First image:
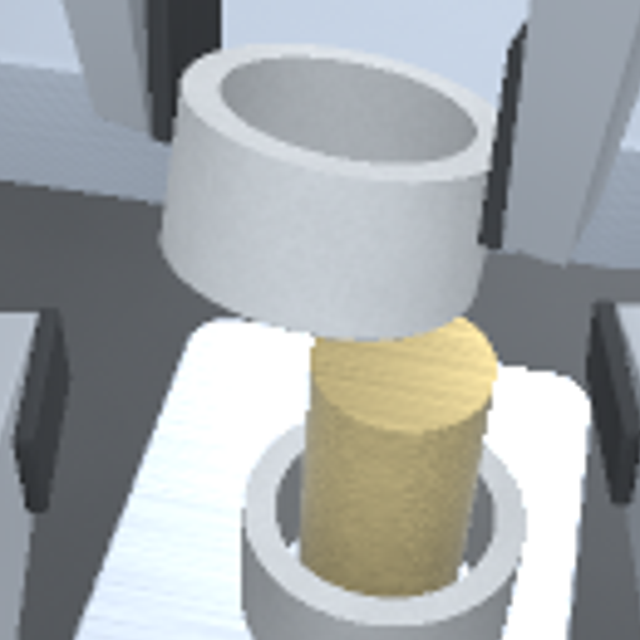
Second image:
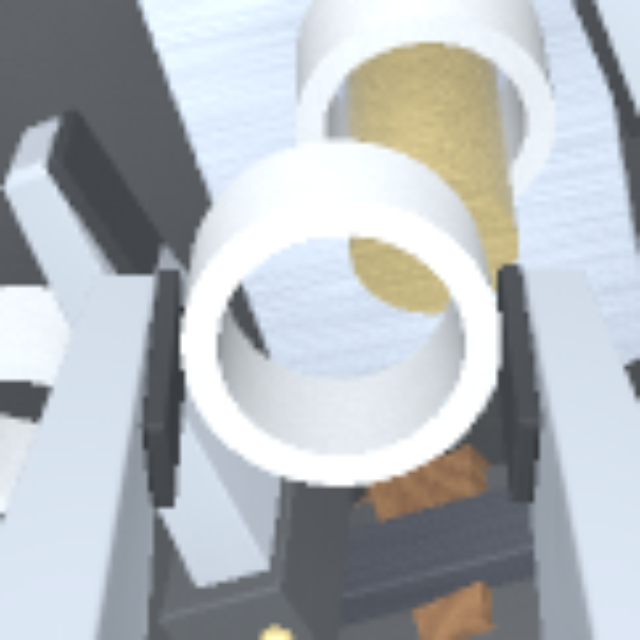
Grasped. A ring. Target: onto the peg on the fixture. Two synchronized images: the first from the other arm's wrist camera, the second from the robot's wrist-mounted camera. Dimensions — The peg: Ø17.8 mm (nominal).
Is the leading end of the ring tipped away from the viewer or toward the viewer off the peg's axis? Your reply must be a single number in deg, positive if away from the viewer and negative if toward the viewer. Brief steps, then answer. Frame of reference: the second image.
Leading end at [338, 278]
10 mm back along its center line: [340, 322]
If it were straight, that would be at [338, 345]
The difference has a component of 20.1 px toward the viewer
At about 7.73 px/mm, that's 20.1 / 7.73 = 2.6 mm
Its back end leans asin(2.6 / 10) = 15° that way, so its leading end points away from the viewer
Answer: 15
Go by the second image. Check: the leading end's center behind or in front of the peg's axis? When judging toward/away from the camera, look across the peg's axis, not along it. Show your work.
The second image: leading end at [338, 278], peg at [434, 250]
The first image: leading end at [319, 258], peg at [403, 362]
Let g be the gap along the axis, d the offset away from the second image's camera, and s the offset to the right in the second image
s ≈ -10.0 mm
In the second image it looks 2.1 mm out along the axis: 0.63 g + 0.77 d + 0.03 s = 2.1
In the first image it looks 8.7 mm out along the axis: 0.71 g - 0.68 d - 0.18 s = 8.7
Solving: g = 7.1 mm, d = -2.7 mm
Answer: in front
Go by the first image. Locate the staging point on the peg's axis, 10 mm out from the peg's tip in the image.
[413, 284]
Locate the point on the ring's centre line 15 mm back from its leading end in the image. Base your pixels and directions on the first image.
[347, 111]
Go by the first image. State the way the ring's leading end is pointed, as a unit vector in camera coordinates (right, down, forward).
[-0.17, 0.84, 0.51]
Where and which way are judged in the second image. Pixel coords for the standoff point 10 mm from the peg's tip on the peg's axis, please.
[439, 313]
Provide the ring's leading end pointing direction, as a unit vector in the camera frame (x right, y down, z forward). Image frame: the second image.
[-0.03, -0.45, 0.89]
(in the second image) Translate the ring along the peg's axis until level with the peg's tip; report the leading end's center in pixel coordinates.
[337, 234]
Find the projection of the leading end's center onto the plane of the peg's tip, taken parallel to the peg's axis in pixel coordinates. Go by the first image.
[316, 313]
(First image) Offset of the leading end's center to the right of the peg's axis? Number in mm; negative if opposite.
-8.8
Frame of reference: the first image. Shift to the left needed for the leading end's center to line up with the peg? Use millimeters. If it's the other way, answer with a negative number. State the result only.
-8.8
